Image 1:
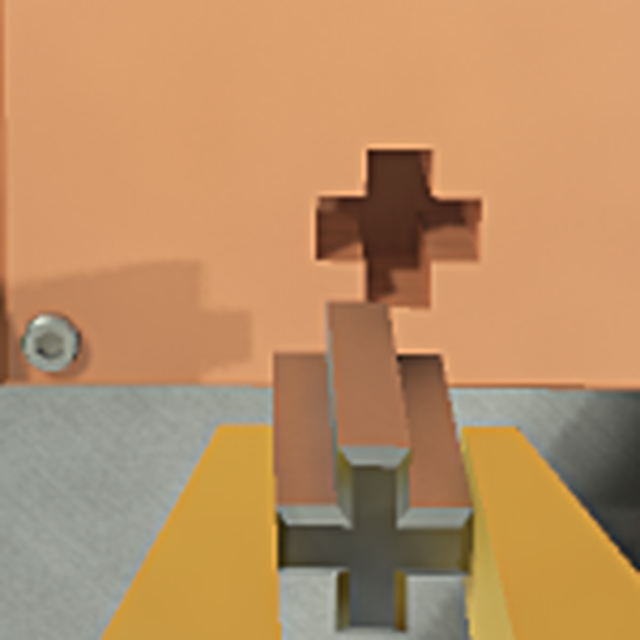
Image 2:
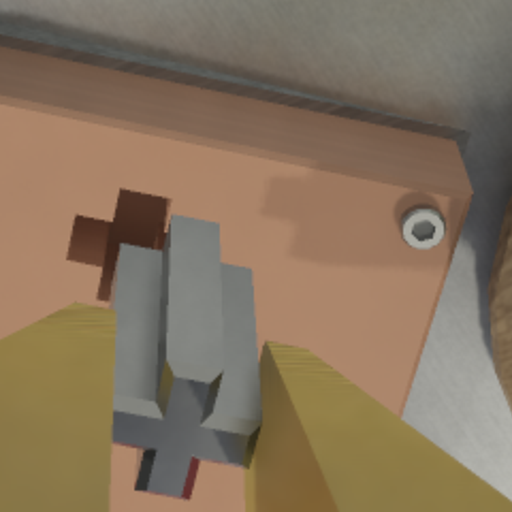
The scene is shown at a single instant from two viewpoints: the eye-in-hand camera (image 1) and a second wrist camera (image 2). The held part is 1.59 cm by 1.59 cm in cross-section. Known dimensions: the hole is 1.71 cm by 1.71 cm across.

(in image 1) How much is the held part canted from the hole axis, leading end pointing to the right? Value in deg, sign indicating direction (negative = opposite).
1

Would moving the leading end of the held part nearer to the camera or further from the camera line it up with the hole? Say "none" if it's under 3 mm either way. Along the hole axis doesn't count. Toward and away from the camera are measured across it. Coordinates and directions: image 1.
nearer

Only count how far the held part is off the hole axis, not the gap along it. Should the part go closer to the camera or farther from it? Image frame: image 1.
Closer

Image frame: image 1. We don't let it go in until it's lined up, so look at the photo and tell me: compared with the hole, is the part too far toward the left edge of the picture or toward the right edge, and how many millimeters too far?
Toward the left edge, 7.1 mm

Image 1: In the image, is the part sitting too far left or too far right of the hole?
Left
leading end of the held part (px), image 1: x=356, y=377
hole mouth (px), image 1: x=398, y=229
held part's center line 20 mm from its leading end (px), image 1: x=365, y=468
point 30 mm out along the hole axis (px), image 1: x=425, y=336
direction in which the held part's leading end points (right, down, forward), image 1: [0.03, -0.15, 0.99]
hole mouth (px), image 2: x=133, y=250
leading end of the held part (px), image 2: x=181, y=272
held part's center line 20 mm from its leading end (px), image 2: x=179, y=361
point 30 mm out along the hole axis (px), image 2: x=117, y=370
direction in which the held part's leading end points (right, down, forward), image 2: [0.02, -0.39, 0.92]
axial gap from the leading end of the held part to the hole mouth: 19.1 mm
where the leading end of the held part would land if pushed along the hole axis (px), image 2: x=186, y=203
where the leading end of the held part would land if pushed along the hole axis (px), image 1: x=345, y=305
